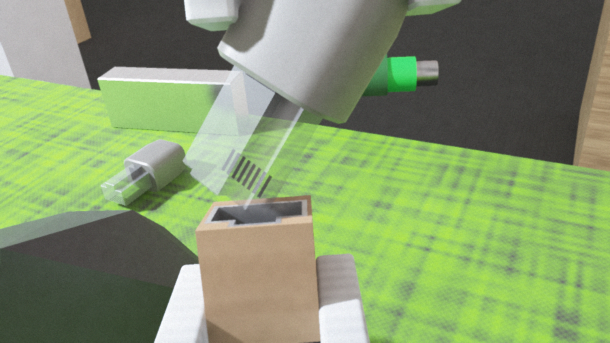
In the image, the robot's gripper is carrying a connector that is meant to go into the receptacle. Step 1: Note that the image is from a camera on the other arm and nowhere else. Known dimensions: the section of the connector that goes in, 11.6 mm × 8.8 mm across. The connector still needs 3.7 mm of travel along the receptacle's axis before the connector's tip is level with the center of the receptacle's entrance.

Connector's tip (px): [226, 186]
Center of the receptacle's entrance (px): [258, 211]
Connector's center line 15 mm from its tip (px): [280, 89]
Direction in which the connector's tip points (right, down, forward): [-0.50, 0.85, 0.18]
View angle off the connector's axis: 73.9°
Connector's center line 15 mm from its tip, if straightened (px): [213, 74]
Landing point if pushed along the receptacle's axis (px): [228, 212]
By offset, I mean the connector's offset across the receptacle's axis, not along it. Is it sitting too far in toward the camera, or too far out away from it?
Too far out away from it
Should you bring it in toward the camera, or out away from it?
In toward the camera
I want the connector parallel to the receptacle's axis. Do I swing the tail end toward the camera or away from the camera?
Away
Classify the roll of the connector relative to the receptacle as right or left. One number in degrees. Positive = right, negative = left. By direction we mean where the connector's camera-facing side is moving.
-27.4
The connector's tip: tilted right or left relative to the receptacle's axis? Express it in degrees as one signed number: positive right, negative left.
-33.9
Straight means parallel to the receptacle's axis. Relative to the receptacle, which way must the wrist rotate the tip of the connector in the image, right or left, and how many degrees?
Right, 33.9 degrees
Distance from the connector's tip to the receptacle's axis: 4 mm
